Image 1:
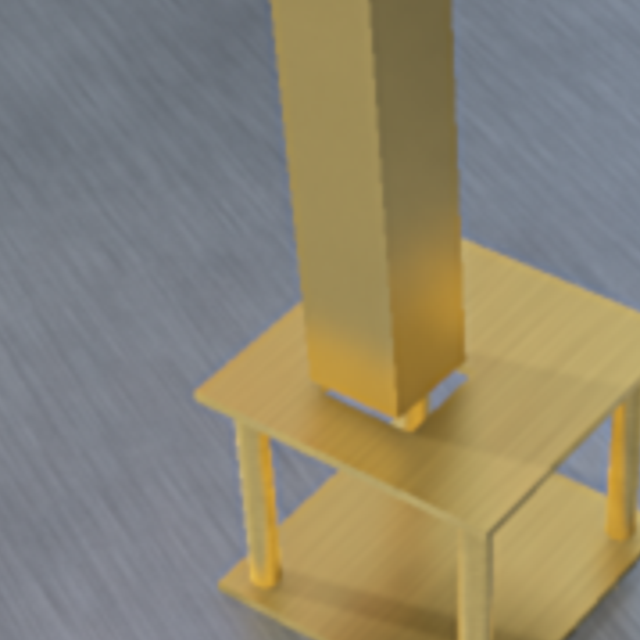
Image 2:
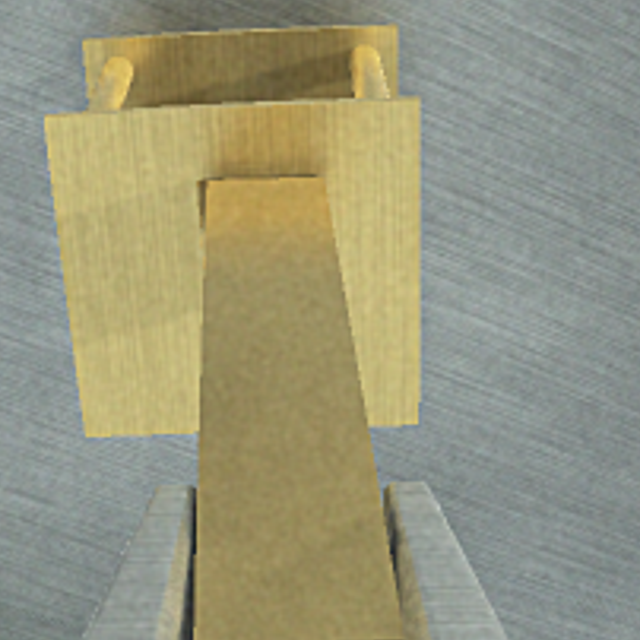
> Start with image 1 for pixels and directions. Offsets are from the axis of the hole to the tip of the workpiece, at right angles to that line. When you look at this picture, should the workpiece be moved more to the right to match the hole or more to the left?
right
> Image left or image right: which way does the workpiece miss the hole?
Image left
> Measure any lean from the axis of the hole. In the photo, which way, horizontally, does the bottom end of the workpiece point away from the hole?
Right
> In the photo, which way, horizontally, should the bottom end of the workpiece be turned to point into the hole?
Left
